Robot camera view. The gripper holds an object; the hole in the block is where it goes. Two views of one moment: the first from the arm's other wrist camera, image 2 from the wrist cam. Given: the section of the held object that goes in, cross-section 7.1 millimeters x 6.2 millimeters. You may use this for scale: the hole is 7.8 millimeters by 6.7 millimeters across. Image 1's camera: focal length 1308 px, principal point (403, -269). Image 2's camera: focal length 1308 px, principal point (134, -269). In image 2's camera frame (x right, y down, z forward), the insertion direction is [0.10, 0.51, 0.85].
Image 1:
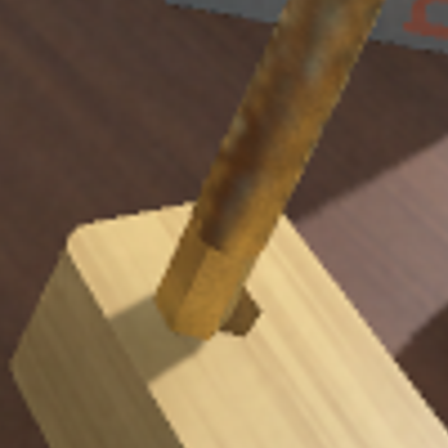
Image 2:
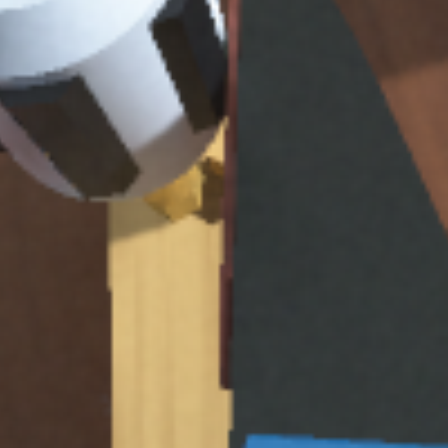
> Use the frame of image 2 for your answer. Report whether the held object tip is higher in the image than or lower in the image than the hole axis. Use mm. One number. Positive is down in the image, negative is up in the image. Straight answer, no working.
0
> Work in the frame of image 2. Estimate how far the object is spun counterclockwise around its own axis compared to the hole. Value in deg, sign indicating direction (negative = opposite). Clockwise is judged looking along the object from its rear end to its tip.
-4
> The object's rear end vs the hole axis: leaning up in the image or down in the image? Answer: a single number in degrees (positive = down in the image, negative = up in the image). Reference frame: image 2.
0
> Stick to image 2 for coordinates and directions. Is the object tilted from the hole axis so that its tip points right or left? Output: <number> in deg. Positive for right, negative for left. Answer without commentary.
3
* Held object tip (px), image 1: (189, 311)
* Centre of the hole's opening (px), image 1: (223, 303)
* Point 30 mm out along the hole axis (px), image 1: (362, 37)
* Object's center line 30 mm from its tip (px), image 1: (318, 38)
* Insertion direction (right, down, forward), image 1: [-0.43, 0.86, 0.27]
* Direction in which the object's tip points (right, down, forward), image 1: [-0.39, 0.87, 0.30]
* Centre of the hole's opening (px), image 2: (210, 190)
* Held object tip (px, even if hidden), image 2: (176, 191)
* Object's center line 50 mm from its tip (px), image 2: (104, 62)
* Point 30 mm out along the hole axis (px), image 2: (194, 123)
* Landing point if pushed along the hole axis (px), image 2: (176, 192)
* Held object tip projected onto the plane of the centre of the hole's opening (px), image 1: (188, 313)
